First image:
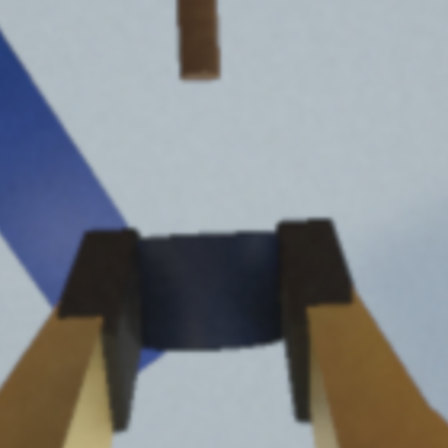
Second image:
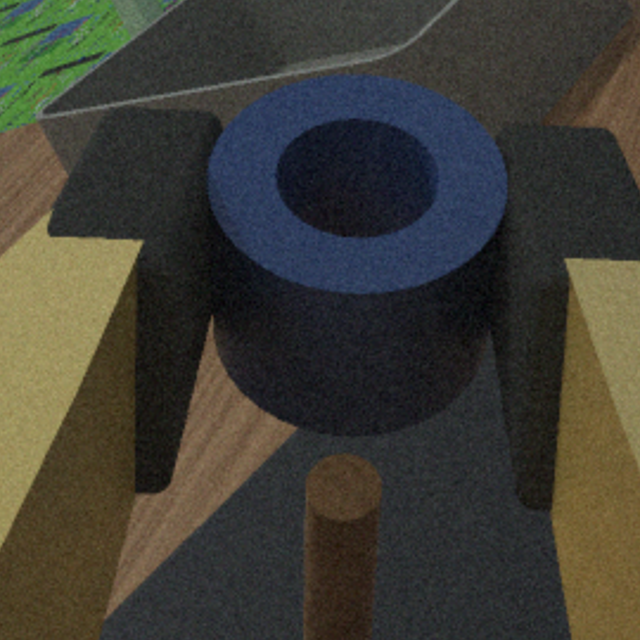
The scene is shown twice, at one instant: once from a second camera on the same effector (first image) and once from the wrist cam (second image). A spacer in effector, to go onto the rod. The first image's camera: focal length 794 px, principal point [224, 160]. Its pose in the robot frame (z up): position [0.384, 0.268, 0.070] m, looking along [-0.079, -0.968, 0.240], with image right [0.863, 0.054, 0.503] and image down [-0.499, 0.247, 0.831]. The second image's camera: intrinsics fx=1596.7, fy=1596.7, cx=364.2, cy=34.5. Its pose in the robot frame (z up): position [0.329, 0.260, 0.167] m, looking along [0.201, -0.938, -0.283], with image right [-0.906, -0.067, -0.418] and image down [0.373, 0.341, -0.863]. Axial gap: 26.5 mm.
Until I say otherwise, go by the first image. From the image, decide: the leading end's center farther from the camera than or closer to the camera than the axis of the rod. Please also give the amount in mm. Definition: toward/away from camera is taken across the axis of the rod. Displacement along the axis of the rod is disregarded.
Closer, 1.6 mm

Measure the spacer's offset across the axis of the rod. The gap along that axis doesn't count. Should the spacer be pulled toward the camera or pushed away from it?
pushed
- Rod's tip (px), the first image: [200, 77]
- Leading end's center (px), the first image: [207, 234]
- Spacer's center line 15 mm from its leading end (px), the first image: [211, 327]
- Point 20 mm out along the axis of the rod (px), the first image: [206, 195]
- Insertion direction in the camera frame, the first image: [-0.05, -0.99, 0.12]
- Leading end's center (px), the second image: [350, 322]
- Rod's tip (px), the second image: [343, 486]
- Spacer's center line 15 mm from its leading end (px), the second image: [356, 198]
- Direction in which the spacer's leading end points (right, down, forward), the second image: [-0.04, 0.75, 0.66]
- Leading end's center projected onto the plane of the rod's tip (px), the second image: [343, 501]
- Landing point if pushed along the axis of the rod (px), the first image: [199, 75]
